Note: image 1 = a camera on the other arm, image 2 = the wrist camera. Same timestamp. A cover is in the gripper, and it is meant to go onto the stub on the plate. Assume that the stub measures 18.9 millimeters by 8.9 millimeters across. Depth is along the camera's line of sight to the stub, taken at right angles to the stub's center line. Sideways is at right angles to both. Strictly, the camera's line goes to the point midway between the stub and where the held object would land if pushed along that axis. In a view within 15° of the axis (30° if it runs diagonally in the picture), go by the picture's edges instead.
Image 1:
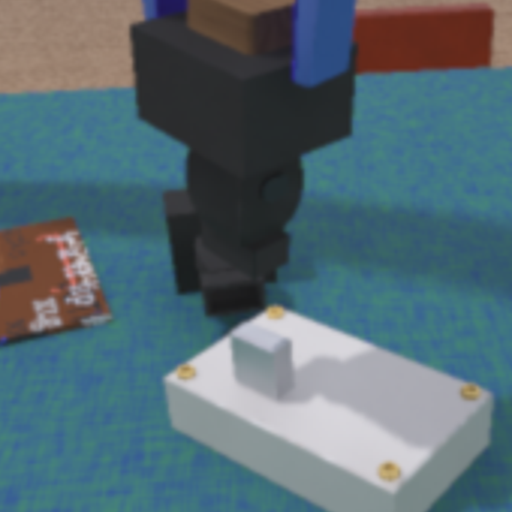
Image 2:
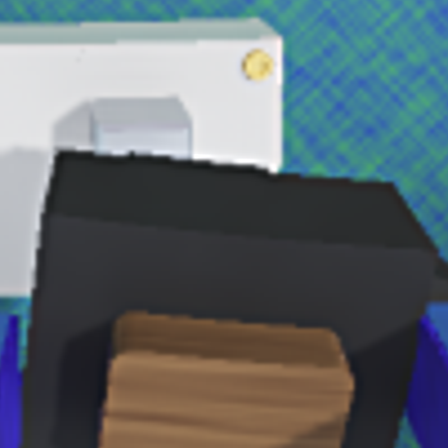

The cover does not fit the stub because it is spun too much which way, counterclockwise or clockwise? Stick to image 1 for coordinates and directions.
clockwise
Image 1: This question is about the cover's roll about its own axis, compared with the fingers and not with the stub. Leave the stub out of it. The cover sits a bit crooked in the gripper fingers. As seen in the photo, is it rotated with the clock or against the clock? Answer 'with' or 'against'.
with
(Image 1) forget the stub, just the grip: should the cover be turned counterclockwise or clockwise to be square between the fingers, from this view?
counterclockwise
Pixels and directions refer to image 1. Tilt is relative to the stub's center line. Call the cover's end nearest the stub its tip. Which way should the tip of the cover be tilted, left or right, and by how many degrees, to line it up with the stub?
Right, 4 degrees
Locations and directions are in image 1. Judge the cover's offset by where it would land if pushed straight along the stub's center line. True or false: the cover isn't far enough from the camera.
False
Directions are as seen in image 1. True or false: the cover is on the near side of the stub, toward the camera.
False
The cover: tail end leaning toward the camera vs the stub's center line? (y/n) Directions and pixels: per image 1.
yes
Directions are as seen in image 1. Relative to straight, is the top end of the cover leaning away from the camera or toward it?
It leans 6 degrees toward the camera.
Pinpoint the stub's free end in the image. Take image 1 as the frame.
(259, 333)
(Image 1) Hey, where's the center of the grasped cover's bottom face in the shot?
(245, 254)
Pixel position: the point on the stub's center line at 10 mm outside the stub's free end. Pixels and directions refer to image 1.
(257, 307)
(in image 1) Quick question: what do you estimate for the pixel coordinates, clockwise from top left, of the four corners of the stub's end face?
(234, 329), (247, 321), (285, 337), (272, 346)
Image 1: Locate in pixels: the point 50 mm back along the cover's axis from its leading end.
(243, 101)
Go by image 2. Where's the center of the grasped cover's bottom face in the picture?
(192, 199)
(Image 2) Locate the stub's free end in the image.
(146, 146)
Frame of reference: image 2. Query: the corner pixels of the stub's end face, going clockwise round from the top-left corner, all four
(104, 132), (188, 129), (187, 159), (104, 162)
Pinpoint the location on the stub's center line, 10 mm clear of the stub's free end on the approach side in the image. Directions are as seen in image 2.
(153, 162)
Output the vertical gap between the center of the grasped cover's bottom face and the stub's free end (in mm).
27.0 mm
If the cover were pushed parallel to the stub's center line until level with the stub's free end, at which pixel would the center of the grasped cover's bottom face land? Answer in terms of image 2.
(169, 151)
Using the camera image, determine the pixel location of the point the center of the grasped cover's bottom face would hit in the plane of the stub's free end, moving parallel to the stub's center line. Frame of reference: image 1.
(252, 327)
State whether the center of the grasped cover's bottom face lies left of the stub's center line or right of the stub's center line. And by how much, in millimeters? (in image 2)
right, 3.6 mm
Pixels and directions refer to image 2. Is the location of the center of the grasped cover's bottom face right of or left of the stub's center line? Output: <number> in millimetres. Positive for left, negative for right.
-3.6
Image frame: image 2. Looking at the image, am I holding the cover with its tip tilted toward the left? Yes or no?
No
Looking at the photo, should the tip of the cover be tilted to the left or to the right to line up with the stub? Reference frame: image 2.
To the left.
